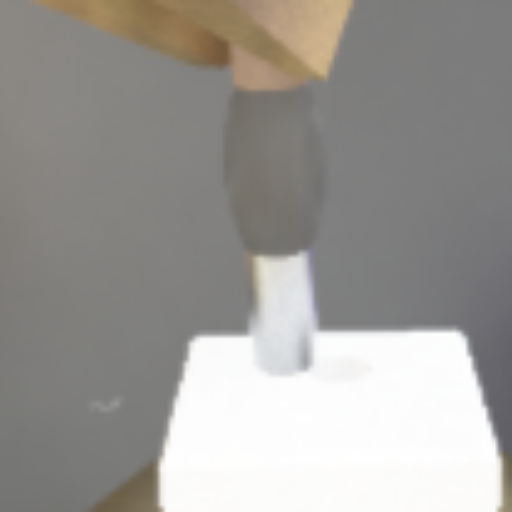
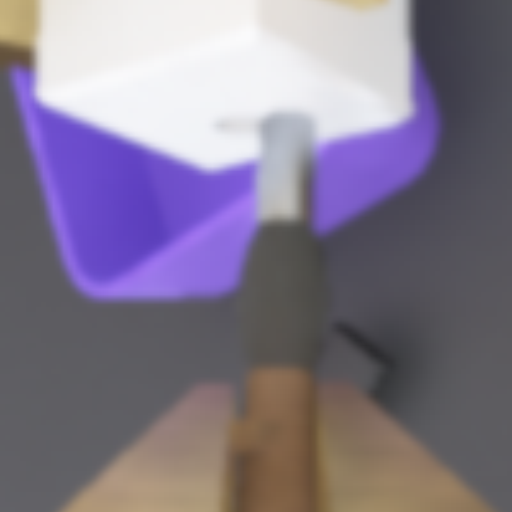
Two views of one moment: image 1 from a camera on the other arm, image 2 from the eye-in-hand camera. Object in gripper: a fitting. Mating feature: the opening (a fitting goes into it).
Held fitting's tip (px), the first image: [284, 362]
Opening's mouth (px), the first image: [338, 368]
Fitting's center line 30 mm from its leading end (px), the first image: [271, 85]
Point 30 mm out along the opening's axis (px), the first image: [333, 85]
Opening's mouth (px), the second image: [243, 125]
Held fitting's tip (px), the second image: [288, 121]
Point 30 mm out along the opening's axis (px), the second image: [244, 376]
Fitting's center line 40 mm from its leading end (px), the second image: [278, 463]
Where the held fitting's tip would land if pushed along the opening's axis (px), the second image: [288, 118]
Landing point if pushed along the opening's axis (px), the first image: [284, 365]
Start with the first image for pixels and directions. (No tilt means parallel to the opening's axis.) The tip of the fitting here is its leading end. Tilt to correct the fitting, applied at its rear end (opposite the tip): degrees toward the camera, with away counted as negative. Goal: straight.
-5°
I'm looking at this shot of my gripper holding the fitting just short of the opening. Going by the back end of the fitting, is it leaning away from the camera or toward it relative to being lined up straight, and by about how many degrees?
Toward the camera, 5°
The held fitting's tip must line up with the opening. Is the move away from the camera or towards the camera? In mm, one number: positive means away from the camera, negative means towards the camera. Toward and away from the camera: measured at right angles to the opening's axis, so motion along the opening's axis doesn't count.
-1
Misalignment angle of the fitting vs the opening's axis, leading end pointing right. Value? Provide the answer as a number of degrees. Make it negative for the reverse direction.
+1
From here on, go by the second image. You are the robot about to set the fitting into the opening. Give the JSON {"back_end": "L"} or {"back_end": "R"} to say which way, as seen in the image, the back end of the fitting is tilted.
{"back_end": "L"}
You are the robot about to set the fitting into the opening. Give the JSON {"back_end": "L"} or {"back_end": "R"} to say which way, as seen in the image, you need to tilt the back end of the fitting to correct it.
{"back_end": "R"}
